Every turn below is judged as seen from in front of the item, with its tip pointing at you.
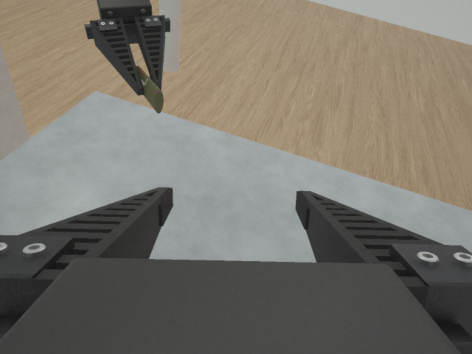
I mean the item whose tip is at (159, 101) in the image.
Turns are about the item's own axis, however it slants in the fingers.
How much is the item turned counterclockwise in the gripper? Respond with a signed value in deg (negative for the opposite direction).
-10
